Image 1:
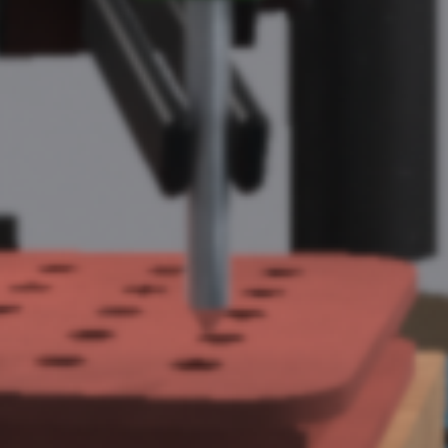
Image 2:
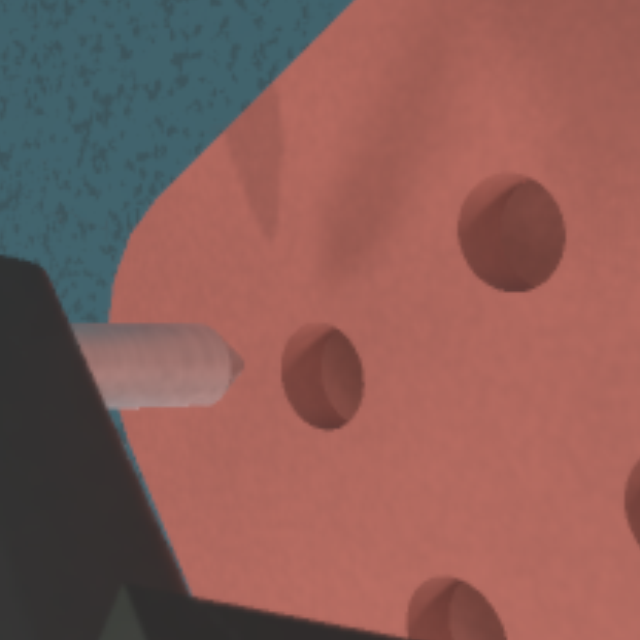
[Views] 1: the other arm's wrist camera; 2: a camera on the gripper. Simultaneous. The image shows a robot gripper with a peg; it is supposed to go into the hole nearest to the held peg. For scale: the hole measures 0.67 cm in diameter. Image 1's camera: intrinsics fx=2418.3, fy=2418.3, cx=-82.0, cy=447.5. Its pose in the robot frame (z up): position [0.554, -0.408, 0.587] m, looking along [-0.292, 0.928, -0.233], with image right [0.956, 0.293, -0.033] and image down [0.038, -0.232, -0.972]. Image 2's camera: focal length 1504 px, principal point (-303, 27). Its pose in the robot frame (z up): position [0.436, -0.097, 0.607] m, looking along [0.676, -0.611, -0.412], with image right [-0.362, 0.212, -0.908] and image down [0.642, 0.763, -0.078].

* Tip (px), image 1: (208, 331)
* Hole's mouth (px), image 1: (195, 364)
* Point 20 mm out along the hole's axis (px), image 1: (194, 197)
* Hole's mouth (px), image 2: (321, 375)
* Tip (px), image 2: (237, 363)
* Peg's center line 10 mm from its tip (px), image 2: (114, 365)
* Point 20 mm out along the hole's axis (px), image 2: (70, 381)
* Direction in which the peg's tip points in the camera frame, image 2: [0.91, 0.08, 0.41]
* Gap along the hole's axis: 4.5 mm
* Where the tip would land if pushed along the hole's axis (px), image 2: (289, 362)
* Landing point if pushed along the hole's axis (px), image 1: (208, 368)
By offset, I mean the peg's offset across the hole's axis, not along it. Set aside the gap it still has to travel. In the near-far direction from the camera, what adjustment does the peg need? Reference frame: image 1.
Move it farther from the camera.
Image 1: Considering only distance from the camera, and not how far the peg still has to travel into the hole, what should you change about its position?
Move it farther from the camera
